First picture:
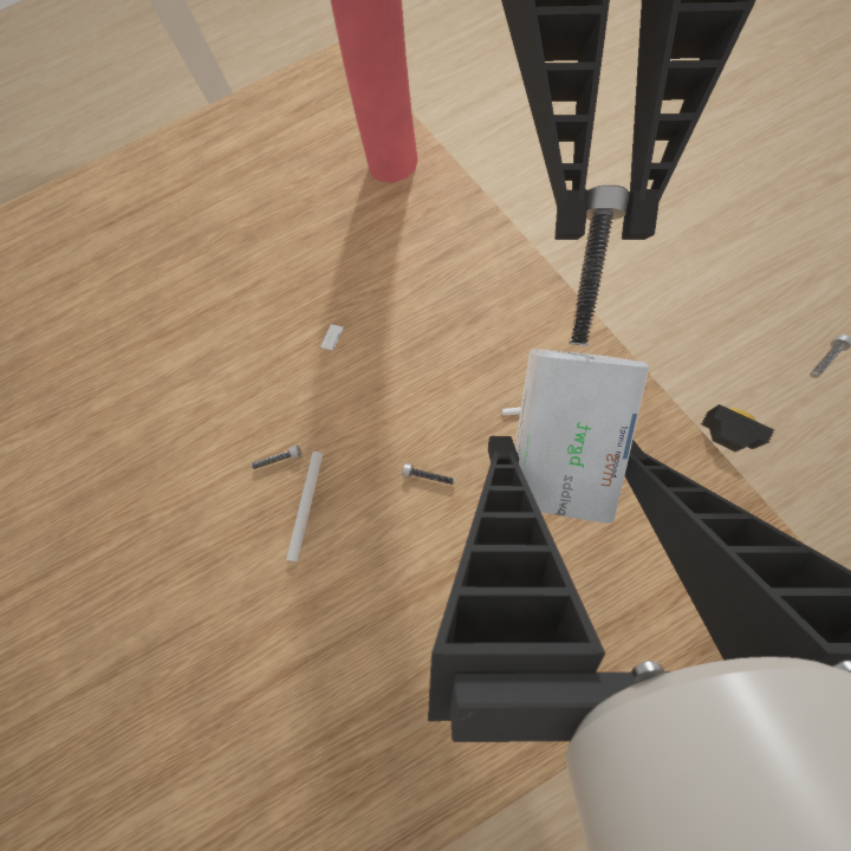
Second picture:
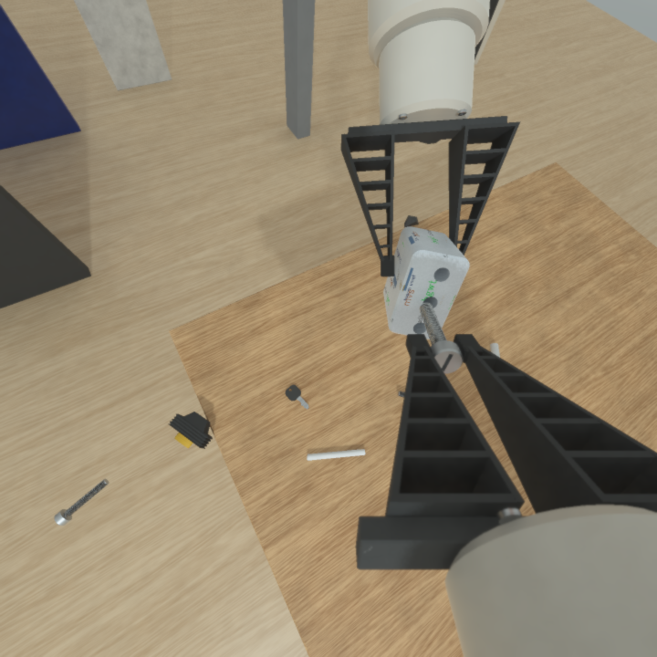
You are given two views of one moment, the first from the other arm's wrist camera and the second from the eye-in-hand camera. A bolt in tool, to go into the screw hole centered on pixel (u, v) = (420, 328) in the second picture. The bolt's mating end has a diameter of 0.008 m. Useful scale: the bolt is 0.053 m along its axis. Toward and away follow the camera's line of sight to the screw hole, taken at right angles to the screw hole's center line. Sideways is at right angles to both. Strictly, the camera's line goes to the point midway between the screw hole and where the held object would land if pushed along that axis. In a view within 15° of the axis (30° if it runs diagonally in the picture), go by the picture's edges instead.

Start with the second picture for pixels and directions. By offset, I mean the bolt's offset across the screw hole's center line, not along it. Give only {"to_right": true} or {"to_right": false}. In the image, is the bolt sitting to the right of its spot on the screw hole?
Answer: {"to_right": true}
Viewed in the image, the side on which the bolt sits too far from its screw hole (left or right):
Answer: Right
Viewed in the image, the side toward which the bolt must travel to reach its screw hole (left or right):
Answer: Left
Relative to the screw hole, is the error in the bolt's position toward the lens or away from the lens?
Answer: Toward the lens
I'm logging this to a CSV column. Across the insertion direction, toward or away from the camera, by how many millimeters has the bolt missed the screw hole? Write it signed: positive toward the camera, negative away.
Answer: 15.6
